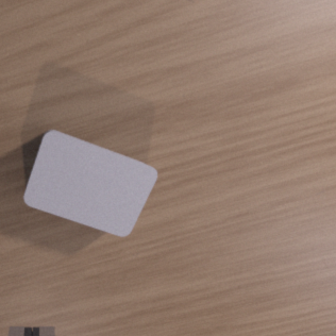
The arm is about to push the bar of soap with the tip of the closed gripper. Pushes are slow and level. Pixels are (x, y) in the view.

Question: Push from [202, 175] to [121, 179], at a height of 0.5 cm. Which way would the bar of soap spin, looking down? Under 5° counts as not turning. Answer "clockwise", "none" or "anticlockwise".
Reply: none
